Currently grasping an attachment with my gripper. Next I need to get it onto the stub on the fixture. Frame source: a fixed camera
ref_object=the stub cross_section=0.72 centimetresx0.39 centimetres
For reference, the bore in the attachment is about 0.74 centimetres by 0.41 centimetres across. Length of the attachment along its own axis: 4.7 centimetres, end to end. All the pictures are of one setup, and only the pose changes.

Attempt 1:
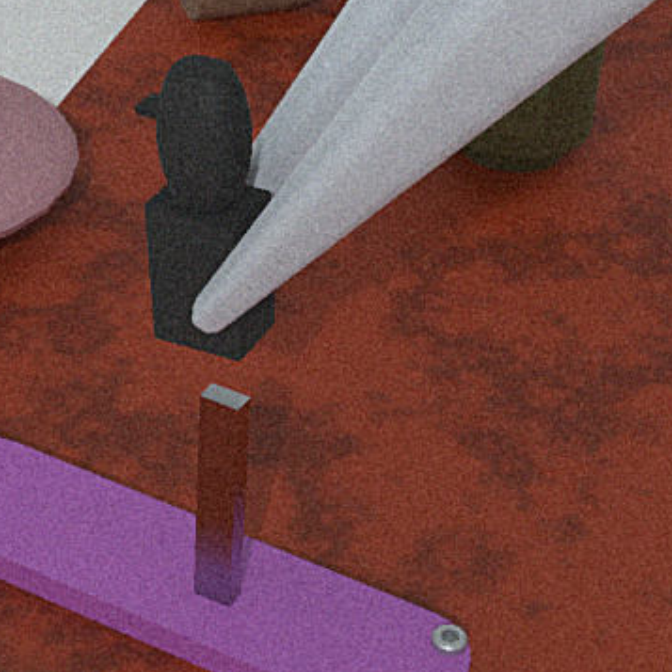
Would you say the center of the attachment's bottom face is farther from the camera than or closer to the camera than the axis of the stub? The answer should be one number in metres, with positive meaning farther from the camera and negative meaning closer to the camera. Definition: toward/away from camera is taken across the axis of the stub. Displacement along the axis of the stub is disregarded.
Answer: 0.0037
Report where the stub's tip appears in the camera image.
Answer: (225, 396)

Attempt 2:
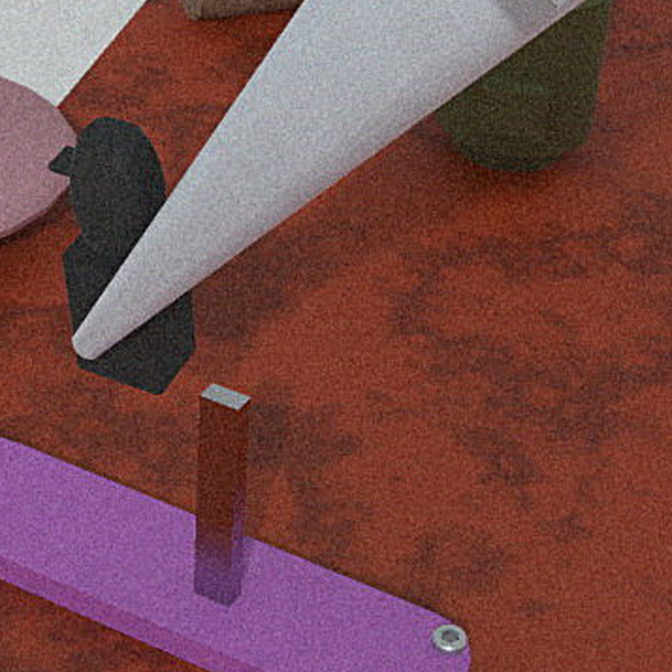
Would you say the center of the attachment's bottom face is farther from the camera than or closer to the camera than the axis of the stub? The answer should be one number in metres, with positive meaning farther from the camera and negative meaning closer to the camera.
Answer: 0.0084
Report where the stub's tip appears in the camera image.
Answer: (225, 396)

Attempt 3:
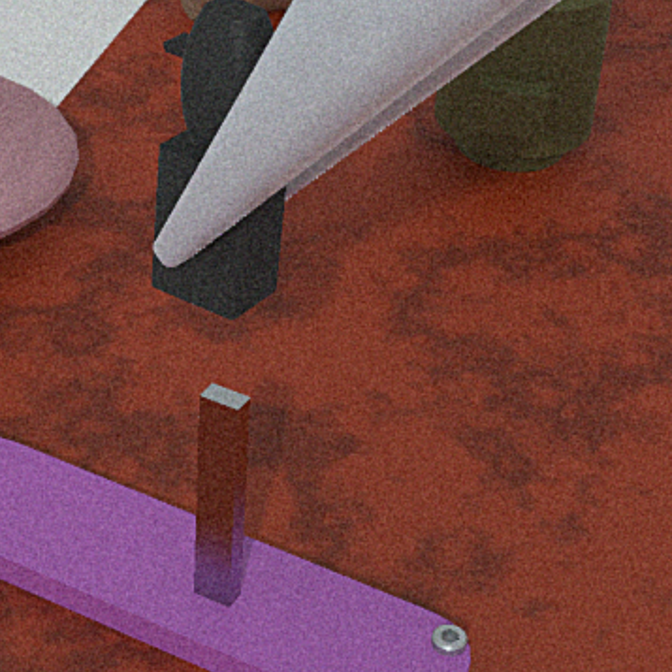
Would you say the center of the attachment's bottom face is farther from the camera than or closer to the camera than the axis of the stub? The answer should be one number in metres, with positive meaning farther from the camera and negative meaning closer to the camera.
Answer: 0.0013
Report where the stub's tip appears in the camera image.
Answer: (225, 396)

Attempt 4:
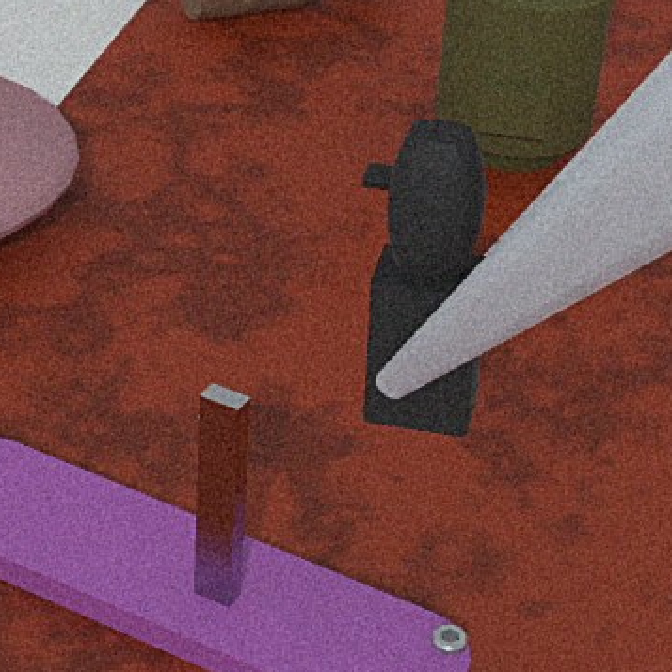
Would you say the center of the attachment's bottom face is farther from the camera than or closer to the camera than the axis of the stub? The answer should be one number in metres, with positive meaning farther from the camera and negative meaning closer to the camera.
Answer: -0.0139
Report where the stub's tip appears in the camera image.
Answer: (225, 396)

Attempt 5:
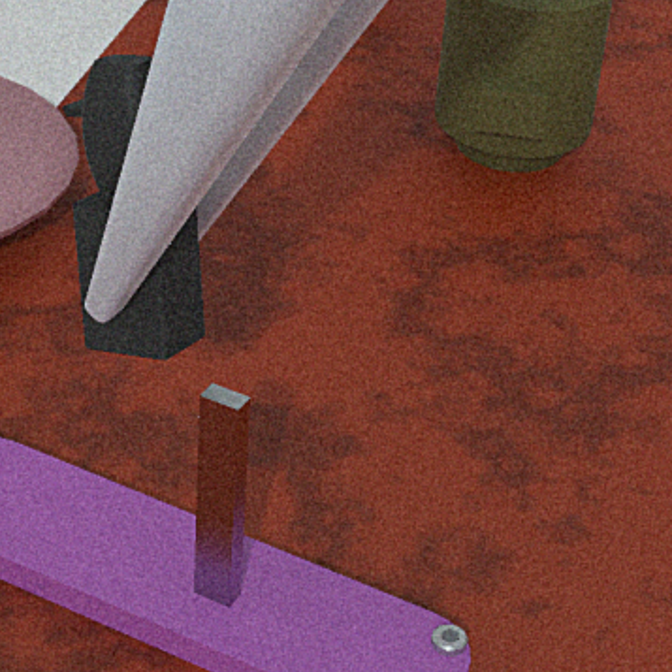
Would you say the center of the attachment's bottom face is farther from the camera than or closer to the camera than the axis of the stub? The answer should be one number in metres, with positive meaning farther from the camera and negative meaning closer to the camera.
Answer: 0.0078
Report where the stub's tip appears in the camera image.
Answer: (225, 396)

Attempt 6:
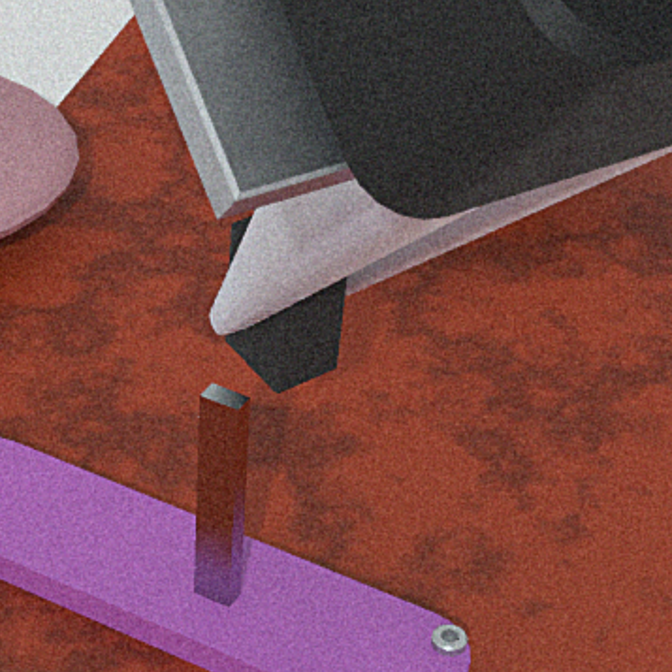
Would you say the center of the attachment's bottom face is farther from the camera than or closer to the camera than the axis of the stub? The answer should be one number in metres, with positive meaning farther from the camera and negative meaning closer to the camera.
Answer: 0.0091
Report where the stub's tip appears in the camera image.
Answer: (225, 396)

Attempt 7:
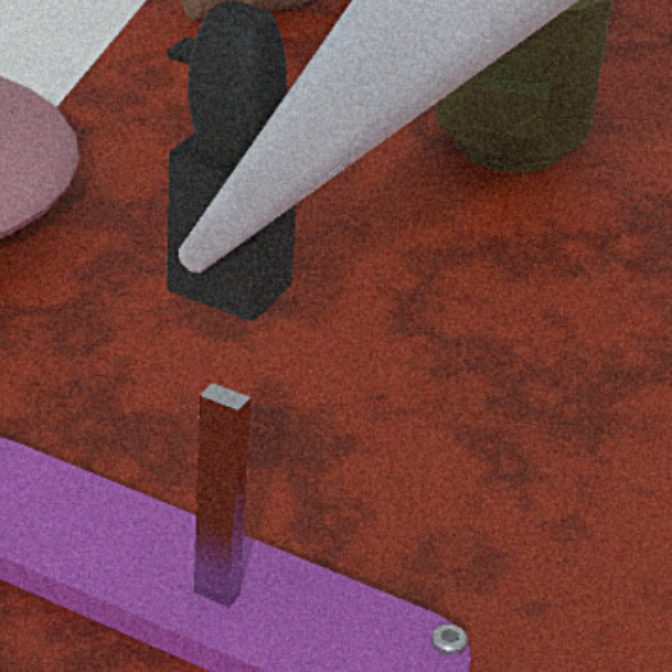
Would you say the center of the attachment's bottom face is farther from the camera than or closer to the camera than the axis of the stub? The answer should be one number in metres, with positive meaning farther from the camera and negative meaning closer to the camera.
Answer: 0.0000
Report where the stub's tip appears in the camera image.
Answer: (225, 396)
